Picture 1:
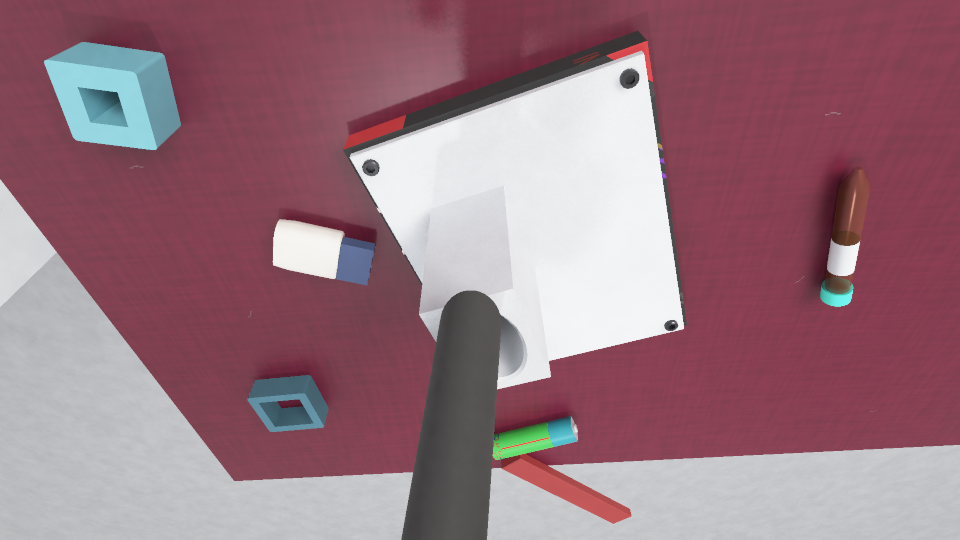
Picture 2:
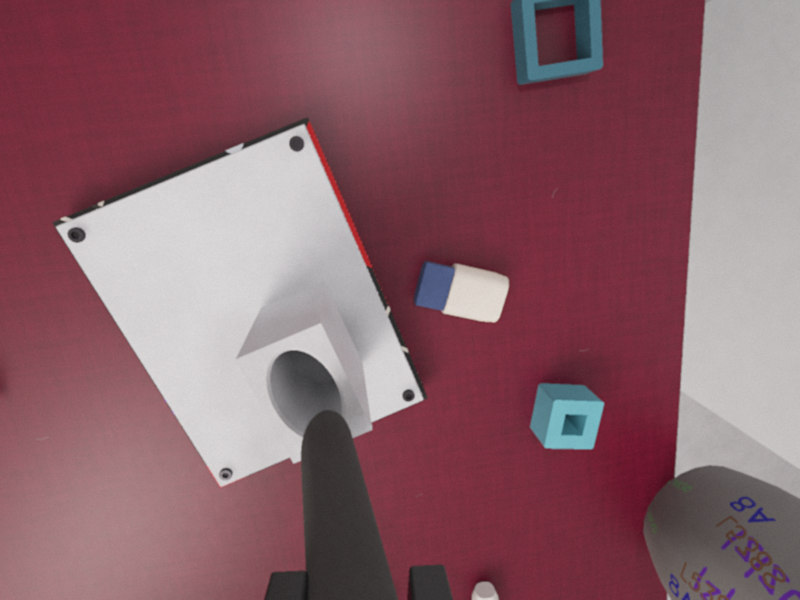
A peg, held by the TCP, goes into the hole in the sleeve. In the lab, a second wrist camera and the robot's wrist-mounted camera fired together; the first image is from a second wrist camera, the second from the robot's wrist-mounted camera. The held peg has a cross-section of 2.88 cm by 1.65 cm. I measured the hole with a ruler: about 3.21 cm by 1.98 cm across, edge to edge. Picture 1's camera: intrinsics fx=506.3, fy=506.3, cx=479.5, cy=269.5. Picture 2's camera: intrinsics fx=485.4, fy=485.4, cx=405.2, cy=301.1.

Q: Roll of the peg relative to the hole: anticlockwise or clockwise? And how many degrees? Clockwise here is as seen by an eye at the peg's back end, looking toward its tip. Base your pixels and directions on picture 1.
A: 23.7° clockwise
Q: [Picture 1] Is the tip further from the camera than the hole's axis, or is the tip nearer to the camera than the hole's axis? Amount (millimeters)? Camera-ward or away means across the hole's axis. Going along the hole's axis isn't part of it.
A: 16.8 mm nearer
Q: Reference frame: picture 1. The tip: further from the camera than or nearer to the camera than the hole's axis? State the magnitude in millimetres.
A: 16.8 mm nearer
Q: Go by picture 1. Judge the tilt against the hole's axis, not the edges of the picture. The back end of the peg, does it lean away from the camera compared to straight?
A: Yes
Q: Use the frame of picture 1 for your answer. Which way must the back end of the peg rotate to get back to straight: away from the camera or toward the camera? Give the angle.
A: Toward the camera, 5.5°
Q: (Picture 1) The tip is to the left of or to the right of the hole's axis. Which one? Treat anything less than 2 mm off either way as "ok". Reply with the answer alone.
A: Left
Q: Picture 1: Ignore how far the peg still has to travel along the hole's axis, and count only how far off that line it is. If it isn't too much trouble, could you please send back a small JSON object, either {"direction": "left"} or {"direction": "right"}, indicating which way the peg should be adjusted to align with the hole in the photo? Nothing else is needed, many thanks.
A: {"direction": "right"}
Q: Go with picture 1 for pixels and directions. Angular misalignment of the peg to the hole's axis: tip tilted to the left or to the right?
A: Right
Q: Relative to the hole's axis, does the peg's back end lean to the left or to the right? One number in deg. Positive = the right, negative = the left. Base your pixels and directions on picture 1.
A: -5.4
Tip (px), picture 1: (470,326)
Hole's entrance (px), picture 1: (489,347)
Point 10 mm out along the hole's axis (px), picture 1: (489,374)
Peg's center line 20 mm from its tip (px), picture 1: (462,391)
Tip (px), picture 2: (327,453)
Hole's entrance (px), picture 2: (306,396)
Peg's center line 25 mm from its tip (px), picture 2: (334,499)
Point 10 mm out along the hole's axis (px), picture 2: (304,411)
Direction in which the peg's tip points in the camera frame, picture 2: [-0.23, -0.17, 0.96]
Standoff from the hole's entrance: 7.2 mm
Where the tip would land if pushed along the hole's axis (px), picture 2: (327,441)
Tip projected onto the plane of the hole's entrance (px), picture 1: (470,307)
